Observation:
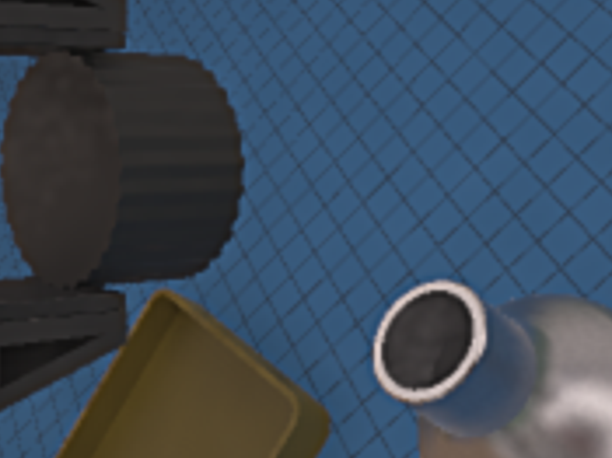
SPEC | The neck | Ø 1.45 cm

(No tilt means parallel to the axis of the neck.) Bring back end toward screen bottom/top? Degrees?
Toward screen top, 29°
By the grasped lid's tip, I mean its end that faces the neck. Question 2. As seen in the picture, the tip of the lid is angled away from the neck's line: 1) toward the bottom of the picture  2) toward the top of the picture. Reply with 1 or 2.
2
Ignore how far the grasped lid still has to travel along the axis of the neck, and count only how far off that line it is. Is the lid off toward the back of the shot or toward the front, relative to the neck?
Toward the back
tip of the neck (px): x=426, y=339
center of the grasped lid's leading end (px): x=172, y=166
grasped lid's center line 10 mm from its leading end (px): x=82, y=168
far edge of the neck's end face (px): x=386, y=311
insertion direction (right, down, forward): [0.73, 0.50, 0.47]
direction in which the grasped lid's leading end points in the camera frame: [0.85, 0.00, 0.53]
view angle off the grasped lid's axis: 54°
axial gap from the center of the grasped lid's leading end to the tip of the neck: 39.0 mm
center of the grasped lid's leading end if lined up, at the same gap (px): x=180, y=166
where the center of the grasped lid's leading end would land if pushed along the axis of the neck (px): x=418, y=338
